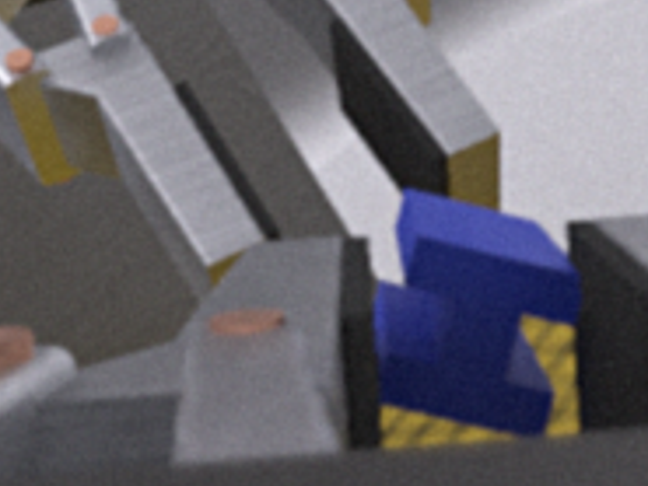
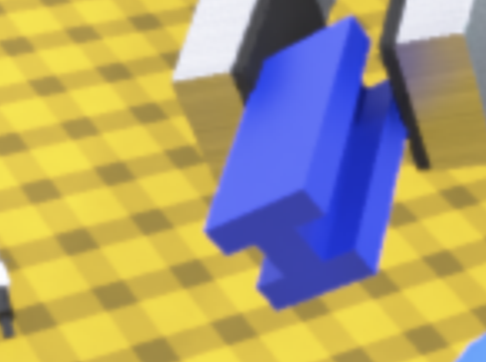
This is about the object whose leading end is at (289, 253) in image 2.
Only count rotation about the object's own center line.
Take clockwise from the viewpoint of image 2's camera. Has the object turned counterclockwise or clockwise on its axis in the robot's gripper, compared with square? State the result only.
counterclockwise
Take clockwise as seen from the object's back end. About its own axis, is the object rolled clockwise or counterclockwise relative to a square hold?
clockwise
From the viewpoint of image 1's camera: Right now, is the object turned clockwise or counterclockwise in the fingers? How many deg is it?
18° clockwise
